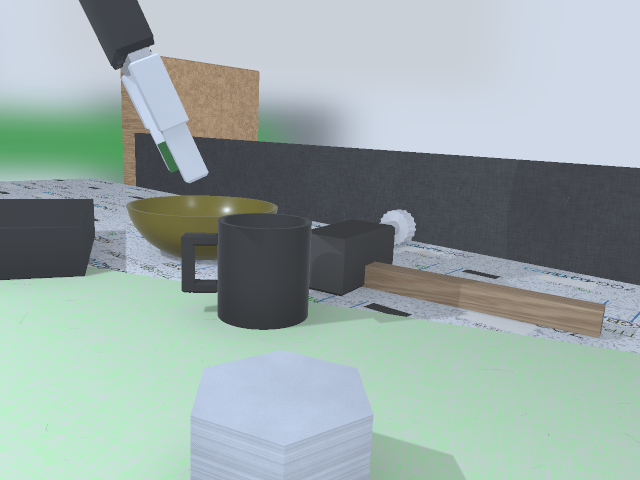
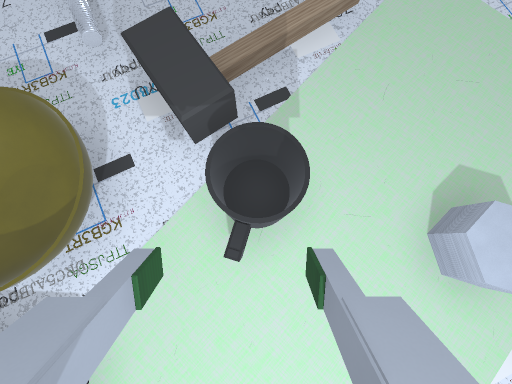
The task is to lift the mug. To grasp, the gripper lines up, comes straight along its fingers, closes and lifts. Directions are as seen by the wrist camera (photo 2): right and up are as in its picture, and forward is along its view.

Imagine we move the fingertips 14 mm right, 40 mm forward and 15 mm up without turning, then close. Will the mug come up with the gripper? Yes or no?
No

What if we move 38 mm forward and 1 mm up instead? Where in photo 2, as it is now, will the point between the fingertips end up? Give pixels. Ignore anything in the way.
(239, 243)

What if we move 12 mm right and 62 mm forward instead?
(257, 237)

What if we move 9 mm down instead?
(234, 278)

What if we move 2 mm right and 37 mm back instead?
(229, 291)

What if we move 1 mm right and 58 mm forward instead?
(243, 238)

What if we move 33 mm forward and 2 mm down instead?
(239, 250)

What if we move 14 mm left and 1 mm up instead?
(206, 260)

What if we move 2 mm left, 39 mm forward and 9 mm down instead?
(237, 257)
